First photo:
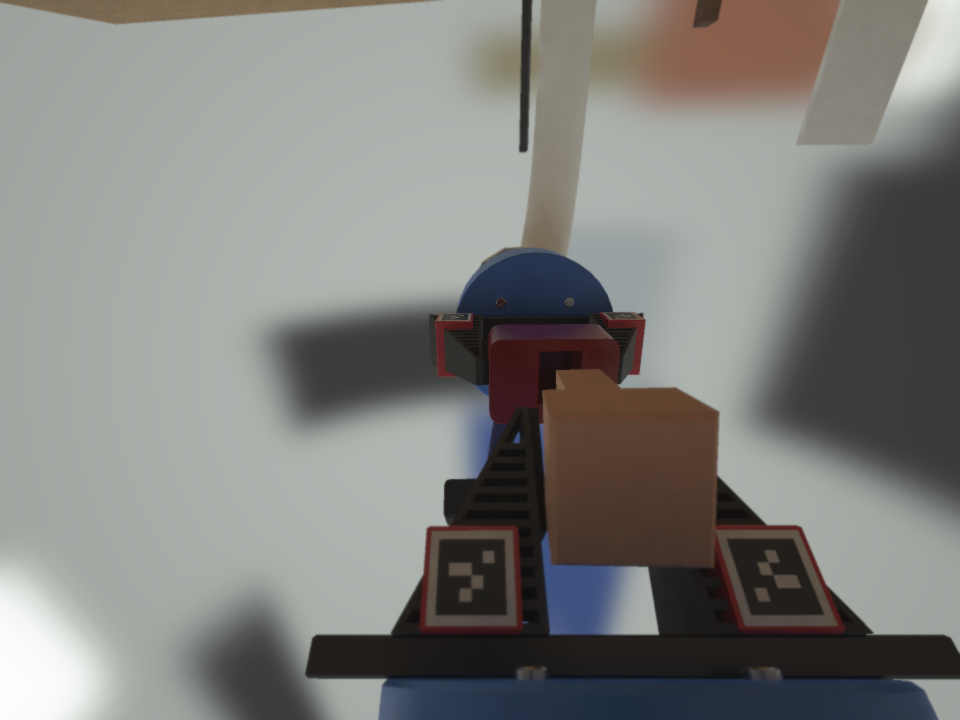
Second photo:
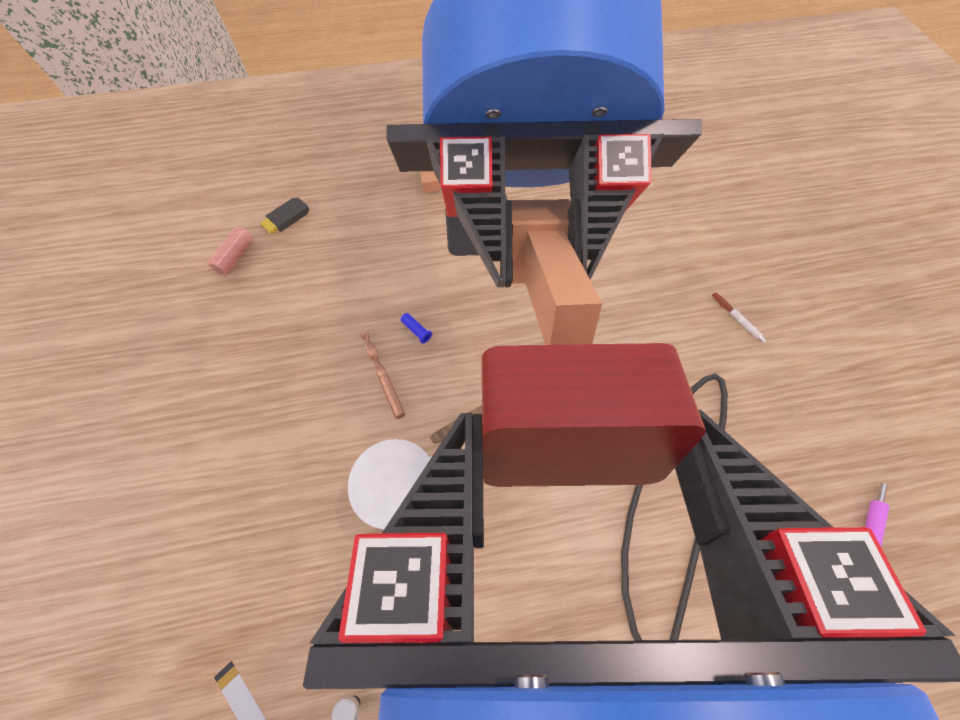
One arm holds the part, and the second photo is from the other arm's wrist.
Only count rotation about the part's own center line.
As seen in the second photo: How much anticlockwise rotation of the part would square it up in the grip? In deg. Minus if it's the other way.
2

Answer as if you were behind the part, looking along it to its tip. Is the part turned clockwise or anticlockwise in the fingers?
anticlockwise

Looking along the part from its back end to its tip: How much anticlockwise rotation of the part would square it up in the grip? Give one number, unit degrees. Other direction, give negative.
-2
